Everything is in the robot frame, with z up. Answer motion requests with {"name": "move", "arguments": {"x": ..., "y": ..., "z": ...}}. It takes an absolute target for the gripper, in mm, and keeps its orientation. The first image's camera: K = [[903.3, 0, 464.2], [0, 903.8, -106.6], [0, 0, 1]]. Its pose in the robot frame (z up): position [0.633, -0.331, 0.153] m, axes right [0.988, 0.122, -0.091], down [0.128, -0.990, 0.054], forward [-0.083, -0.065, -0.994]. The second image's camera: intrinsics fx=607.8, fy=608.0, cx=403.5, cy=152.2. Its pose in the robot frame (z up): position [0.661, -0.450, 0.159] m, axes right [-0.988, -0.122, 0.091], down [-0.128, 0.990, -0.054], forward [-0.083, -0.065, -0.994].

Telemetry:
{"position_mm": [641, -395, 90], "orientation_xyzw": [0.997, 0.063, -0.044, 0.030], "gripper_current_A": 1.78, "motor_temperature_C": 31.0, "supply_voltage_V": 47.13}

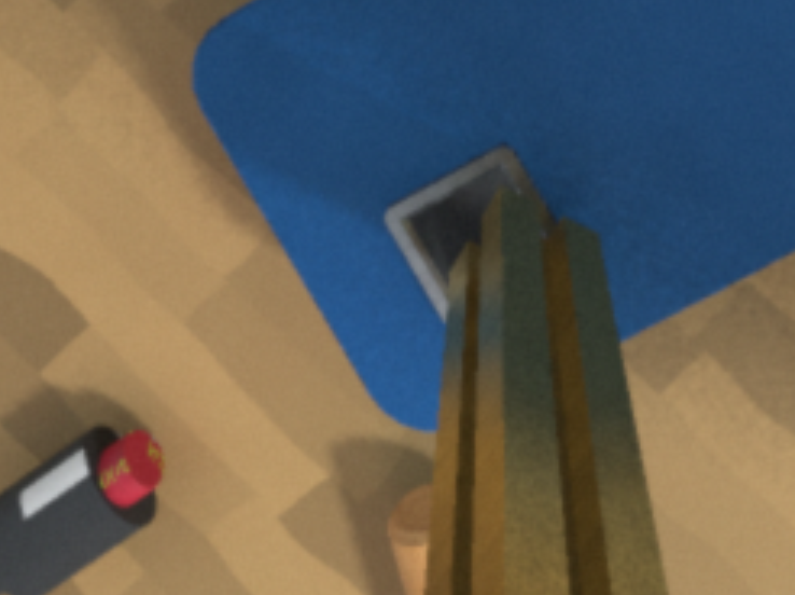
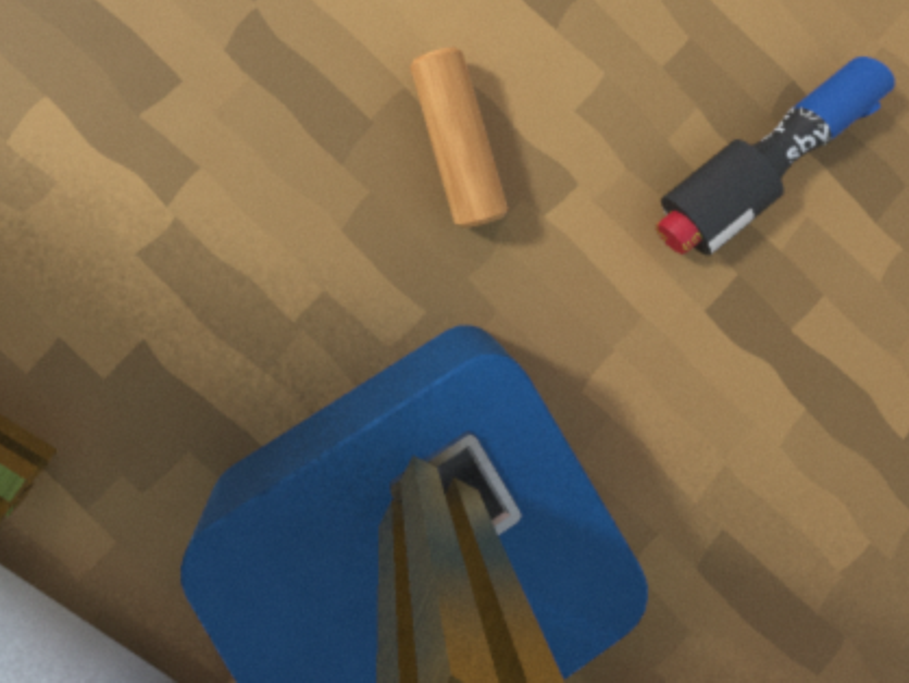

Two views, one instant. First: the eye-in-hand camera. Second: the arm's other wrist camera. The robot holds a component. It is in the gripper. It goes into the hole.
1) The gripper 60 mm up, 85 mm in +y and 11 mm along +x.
{"name": "move", "arguments": {"x": 652, "y": -310, "z": 150}}

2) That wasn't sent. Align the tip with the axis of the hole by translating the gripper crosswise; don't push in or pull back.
{"name": "move", "arguments": {"x": 635, "y": -395, "z": 90}}

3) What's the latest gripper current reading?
1.78 A
